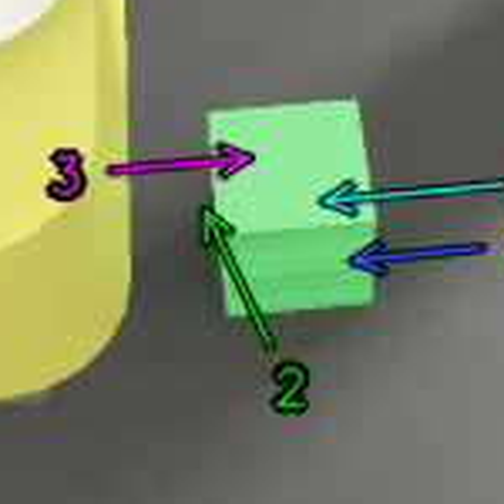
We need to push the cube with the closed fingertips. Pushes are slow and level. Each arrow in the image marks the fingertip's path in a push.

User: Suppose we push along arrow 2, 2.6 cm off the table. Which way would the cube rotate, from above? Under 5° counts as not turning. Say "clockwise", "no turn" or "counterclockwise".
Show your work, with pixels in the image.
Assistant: The push goes from (270, 345) to (206, 212).
In the image, it goes mostly up.
The center of mass is at (291, 208). Projected to the push's height, it's at (290, 193).
The push's line passes left of the center of mass.
Pushing up, left of the center of mass, turns it clockwise.
Answer: clockwise
